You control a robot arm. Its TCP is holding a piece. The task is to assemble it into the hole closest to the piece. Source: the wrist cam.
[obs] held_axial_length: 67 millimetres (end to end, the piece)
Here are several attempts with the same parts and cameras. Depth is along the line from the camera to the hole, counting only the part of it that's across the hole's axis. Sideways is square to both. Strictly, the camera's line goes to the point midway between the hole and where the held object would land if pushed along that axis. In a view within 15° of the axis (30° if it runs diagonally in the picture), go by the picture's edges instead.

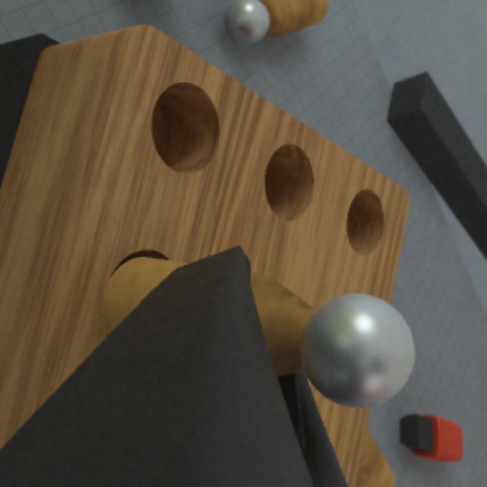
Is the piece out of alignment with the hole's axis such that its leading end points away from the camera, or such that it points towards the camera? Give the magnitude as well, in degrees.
0°
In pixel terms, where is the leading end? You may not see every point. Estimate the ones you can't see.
[138, 303]
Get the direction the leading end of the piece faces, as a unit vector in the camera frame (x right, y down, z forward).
[-0.72, -0.06, 0.69]

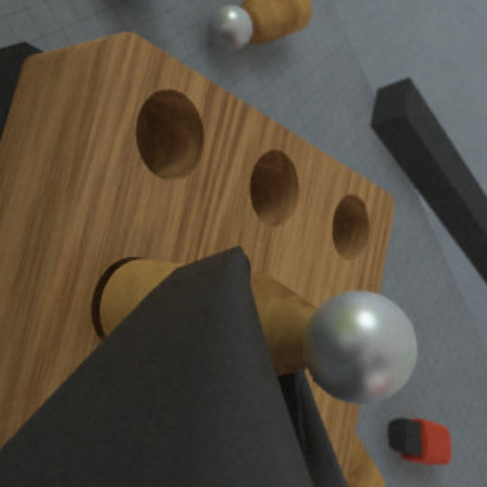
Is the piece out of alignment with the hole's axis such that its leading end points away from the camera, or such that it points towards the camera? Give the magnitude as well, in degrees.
0°
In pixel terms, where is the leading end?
[137, 305]
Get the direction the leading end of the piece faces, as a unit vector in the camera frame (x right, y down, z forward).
[-0.74, -0.04, 0.67]

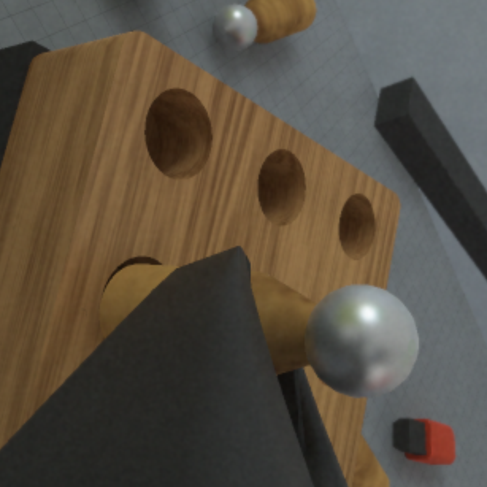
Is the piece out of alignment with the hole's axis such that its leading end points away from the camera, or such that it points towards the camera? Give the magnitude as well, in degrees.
0°
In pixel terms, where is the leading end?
[135, 310]
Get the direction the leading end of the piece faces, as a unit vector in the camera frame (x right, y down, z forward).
[-0.75, 0.00, 0.66]

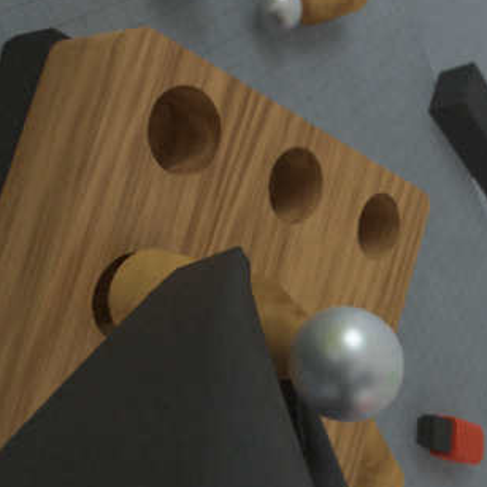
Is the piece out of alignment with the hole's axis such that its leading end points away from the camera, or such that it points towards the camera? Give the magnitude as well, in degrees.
0°
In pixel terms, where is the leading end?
[147, 293]
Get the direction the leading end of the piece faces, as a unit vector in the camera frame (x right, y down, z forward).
[-0.66, -0.12, 0.74]

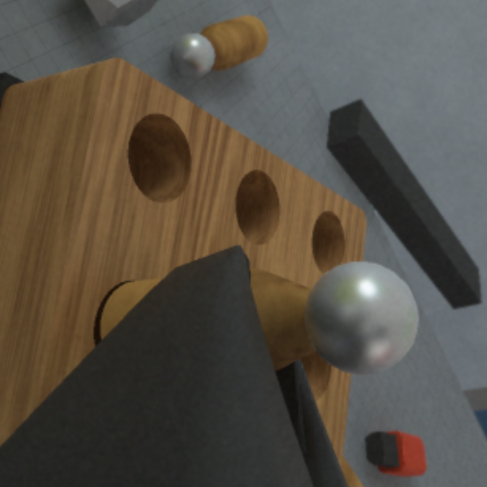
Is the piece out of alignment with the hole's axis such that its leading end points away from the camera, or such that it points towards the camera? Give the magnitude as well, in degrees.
5° away
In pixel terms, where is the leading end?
[137, 327]
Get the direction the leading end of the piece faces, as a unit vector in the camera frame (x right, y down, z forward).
[-0.74, 0.13, 0.66]

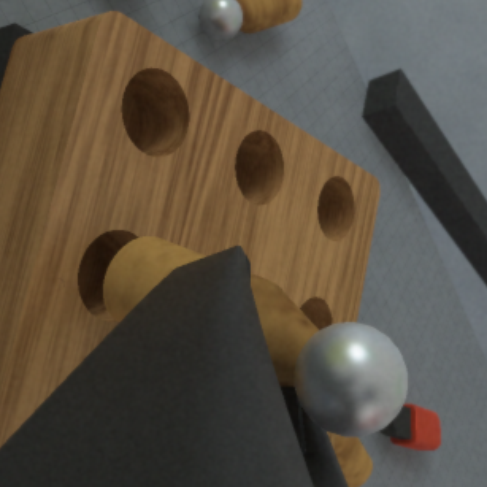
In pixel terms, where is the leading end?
[141, 280]
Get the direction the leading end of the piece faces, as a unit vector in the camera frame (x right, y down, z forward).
[-0.70, -0.23, 0.68]

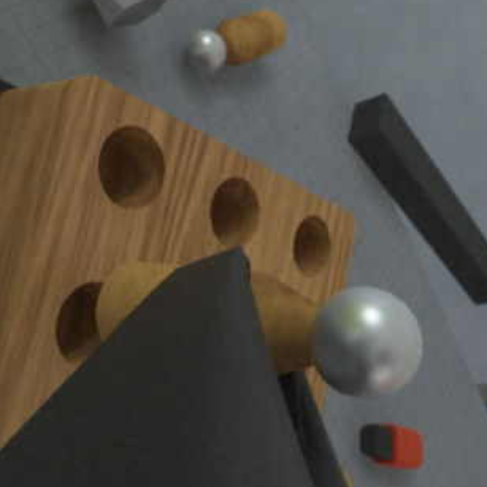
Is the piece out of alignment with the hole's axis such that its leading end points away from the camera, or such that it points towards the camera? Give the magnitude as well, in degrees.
3° towards
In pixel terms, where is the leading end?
[132, 308]
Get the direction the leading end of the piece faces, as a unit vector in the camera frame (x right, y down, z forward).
[-0.77, -0.02, 0.63]

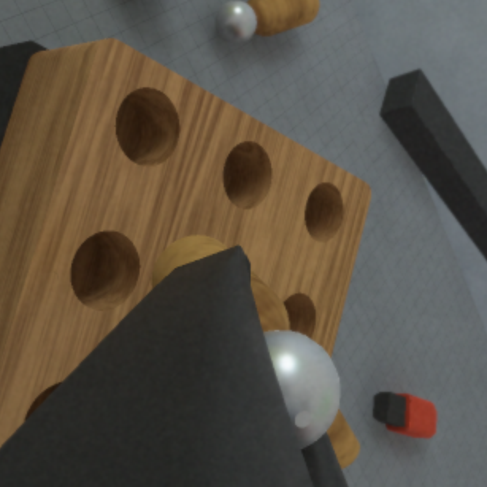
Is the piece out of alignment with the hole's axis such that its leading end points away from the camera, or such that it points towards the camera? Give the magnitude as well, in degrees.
23° away
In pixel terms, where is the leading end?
[194, 277]
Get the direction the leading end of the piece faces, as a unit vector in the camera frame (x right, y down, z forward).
[-0.30, -0.24, 0.92]
